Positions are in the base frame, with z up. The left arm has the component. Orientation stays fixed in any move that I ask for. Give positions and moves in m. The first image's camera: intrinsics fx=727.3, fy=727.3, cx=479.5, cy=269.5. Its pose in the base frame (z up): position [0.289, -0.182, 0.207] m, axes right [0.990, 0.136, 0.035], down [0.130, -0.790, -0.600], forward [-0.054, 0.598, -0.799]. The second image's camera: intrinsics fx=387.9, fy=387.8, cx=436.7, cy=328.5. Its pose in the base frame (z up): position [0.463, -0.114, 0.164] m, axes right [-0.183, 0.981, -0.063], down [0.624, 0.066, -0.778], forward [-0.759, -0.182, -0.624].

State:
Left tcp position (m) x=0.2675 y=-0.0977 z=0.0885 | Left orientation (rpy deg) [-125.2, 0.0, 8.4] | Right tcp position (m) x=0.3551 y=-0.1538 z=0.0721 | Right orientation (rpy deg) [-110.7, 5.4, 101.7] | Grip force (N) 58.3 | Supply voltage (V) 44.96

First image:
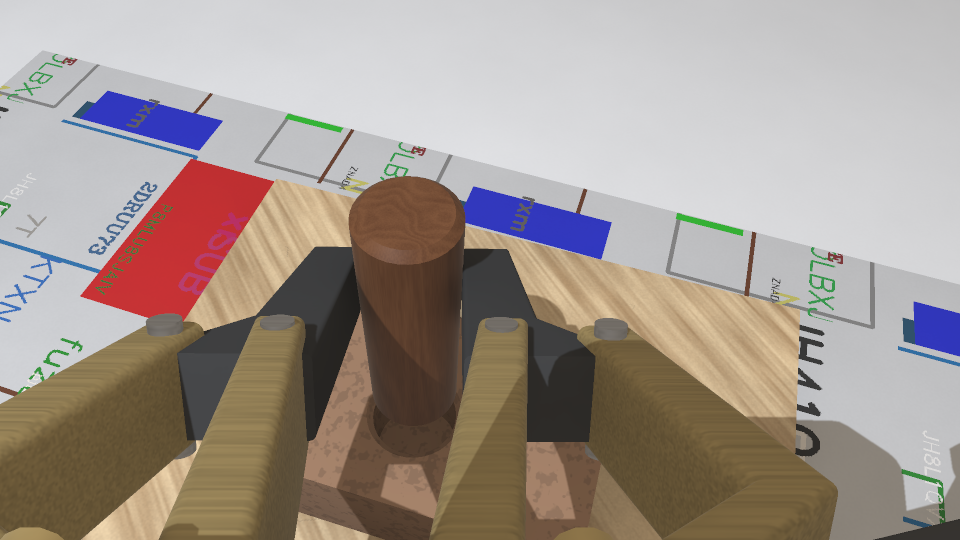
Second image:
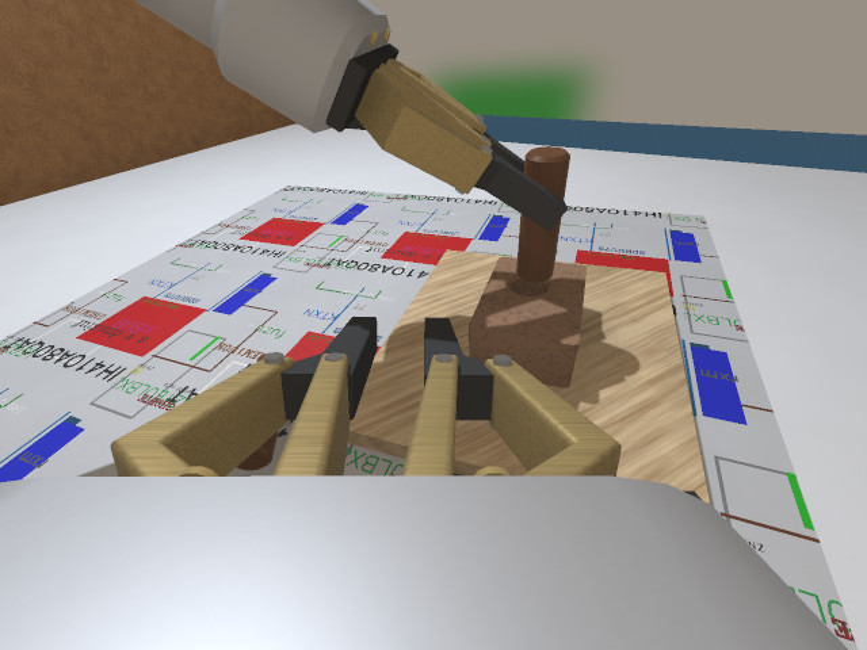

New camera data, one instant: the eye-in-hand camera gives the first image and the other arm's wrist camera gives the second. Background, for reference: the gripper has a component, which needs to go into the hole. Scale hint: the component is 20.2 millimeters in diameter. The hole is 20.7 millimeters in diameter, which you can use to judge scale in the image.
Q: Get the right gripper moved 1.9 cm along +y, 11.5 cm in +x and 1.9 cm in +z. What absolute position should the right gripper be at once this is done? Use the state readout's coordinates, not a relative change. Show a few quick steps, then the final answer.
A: Now at x=0.3551 y=-0.1538 z=0.0721
Move by x=0.1150 y=0.0190 z=0.0190
x: 0.3551 + 0.1150 = 0.4701
y: -0.1538 + 0.0190 = -0.1348
z: 0.0721 + 0.0190 = 0.0911
So: x=0.4701 y=-0.1348 z=0.0911

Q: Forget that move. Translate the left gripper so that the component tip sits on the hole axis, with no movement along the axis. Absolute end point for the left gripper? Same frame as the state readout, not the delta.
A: x=0.2676 y=-0.1001 z=0.0885

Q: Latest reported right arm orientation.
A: [-110.7, 5.4, 101.7]
